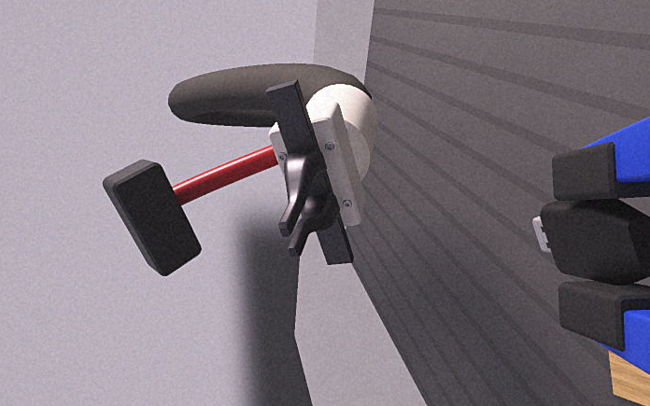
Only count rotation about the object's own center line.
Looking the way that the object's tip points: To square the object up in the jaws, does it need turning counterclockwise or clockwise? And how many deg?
Clockwise, 16 degrees
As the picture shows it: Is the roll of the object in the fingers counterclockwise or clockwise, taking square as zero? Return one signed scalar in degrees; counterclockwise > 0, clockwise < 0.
+16
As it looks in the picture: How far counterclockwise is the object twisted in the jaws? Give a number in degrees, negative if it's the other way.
+16
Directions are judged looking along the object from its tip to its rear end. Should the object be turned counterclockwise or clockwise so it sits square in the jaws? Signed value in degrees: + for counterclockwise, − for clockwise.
+16
